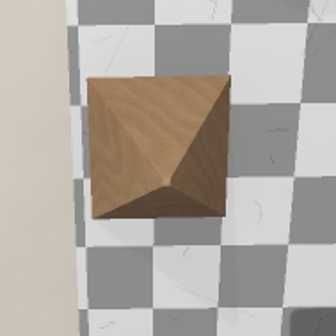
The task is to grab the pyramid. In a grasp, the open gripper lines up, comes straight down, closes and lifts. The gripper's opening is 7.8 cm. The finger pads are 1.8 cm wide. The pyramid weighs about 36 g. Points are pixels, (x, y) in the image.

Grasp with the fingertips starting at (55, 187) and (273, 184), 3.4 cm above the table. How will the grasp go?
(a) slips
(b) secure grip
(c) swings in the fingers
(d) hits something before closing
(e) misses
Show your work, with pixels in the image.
Way in: clear.
The fingers overlap it by 2.3 cm from their tips.
Width at the pads: 2.2 cm
Once gripped, the pads press on it about 25° from head-on.
Weight: about 36 g
Center of mass: (160, 157), 0.5 cm horizontally from the middle of where it's gripped
The pads can hold that.
Answer: b
